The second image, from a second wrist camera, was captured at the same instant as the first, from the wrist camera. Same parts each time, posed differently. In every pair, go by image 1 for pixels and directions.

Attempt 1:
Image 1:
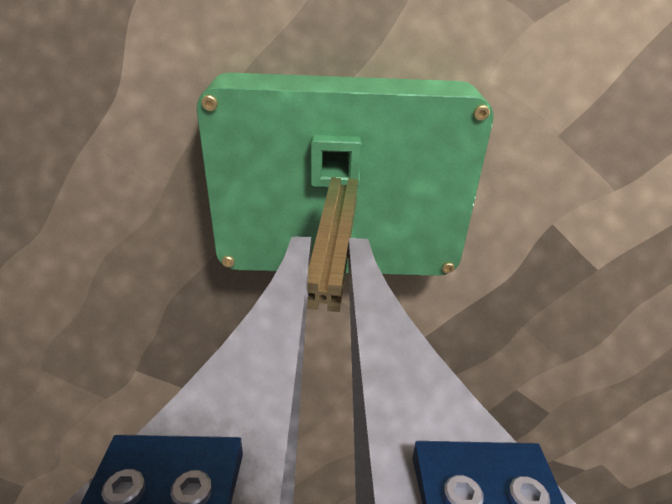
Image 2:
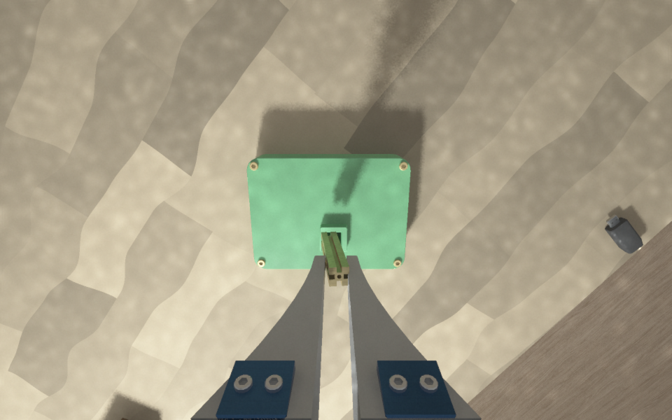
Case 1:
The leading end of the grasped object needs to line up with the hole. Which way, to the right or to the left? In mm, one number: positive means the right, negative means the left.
-3.1

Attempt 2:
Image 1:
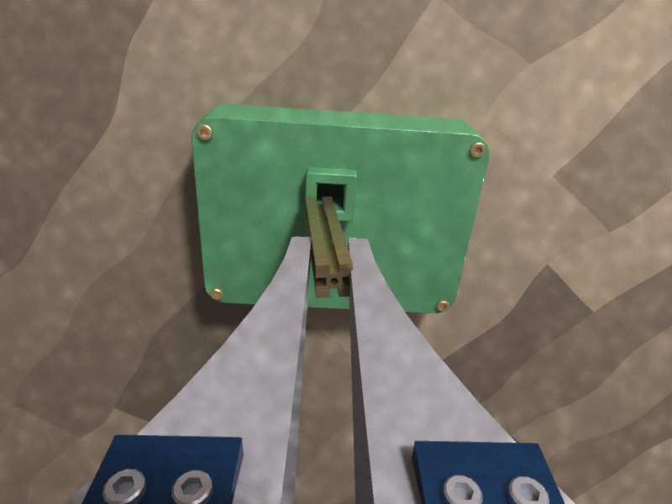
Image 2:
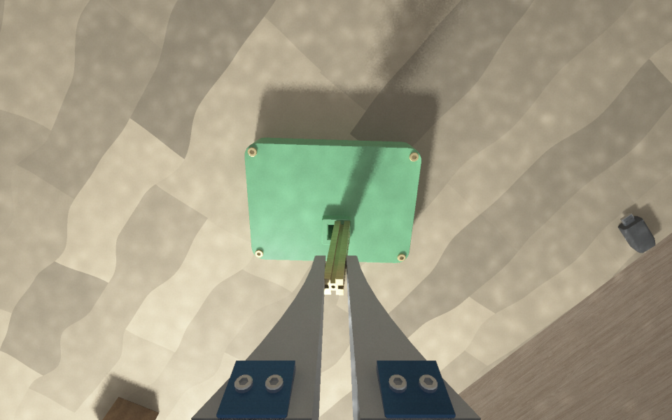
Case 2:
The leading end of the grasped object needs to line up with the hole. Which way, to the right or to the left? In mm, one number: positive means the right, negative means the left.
4.3

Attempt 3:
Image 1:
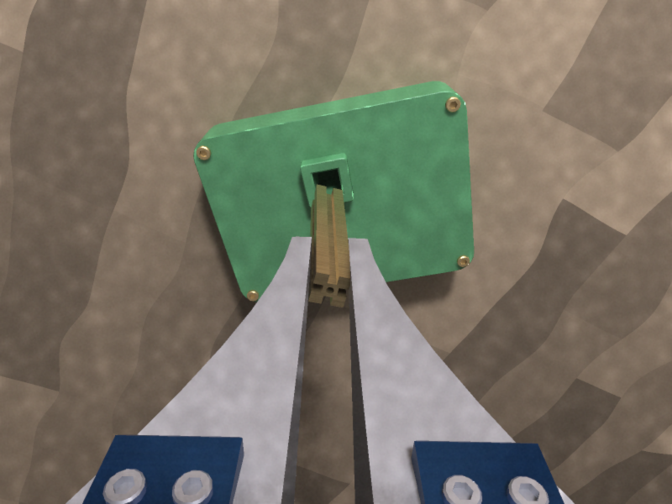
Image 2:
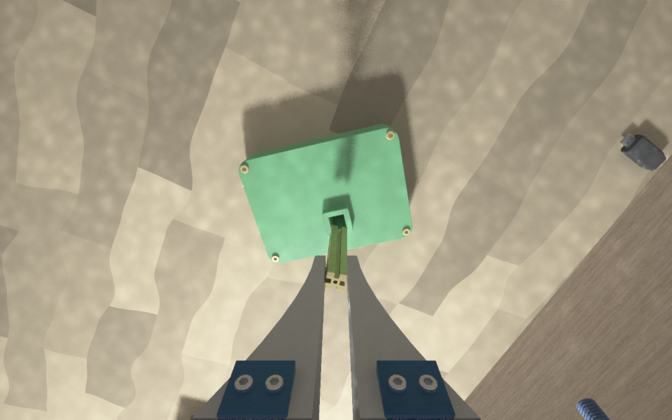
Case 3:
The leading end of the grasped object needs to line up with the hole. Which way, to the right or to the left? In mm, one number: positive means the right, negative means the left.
0.1
